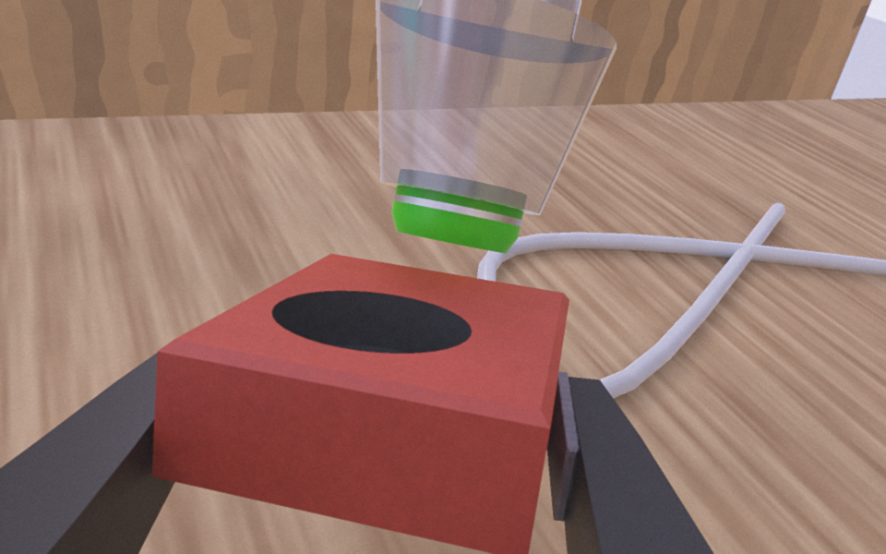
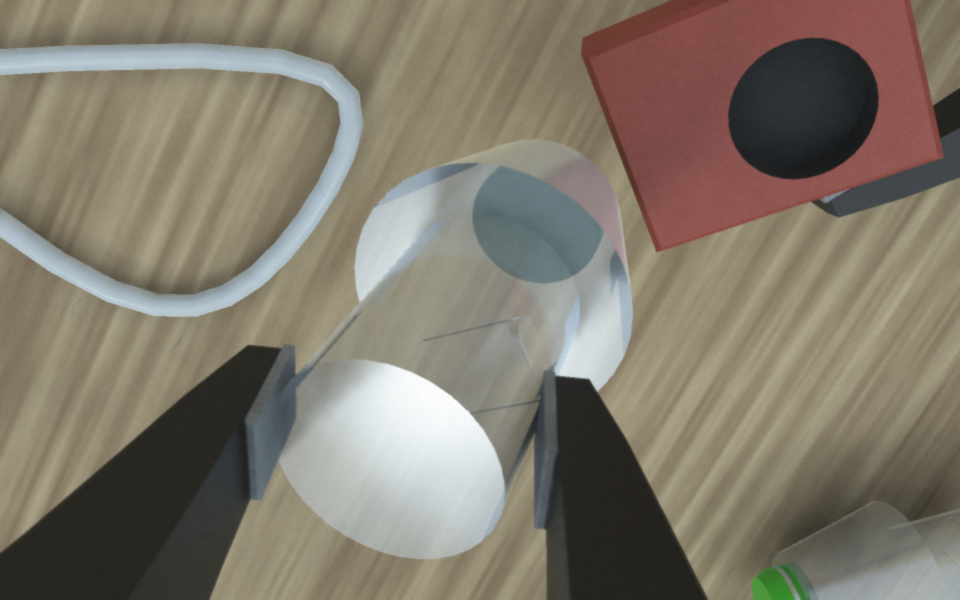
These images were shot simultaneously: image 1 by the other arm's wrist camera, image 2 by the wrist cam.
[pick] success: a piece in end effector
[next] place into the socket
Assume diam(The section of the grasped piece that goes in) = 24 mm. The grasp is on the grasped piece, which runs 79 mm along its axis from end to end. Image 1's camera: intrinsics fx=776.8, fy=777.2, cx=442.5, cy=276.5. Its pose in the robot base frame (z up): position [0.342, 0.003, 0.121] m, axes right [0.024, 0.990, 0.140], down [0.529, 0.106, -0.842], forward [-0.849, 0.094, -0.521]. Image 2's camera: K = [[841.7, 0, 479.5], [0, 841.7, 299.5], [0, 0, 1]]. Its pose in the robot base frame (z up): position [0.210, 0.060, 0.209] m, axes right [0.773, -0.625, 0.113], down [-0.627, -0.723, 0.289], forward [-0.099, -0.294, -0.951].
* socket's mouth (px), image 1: (373, 318)
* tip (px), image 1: (451, 242)
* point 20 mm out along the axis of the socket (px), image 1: (390, 162)
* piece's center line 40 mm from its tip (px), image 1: (495, 27)
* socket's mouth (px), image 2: (802, 111)
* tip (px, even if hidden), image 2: (549, 201)
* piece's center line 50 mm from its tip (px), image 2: (466, 334)
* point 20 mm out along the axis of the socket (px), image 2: (828, 145)
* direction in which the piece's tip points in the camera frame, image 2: [0.31, -0.48, 0.82]
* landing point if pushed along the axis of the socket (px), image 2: (550, 197)
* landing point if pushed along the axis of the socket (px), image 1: (449, 253)
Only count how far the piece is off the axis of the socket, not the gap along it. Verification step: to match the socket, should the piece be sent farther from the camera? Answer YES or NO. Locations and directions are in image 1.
NO
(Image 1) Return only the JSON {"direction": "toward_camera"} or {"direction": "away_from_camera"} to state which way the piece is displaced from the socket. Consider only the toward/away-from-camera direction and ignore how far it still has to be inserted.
{"direction": "away_from_camera"}
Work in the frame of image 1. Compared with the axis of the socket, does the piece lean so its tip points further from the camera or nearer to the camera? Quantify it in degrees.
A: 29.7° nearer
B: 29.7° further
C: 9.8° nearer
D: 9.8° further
C
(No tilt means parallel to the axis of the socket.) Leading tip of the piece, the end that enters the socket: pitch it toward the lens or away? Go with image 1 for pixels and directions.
Away
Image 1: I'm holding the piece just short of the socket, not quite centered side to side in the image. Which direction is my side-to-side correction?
Leftward.
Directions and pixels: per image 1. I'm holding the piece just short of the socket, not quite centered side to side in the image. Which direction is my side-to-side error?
Rightward.
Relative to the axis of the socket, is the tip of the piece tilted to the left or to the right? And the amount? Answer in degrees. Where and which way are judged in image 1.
left, 4.4°
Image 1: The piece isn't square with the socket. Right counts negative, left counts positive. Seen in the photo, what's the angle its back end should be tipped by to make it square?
4.4°
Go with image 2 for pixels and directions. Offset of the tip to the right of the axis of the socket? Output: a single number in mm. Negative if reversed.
-47.5
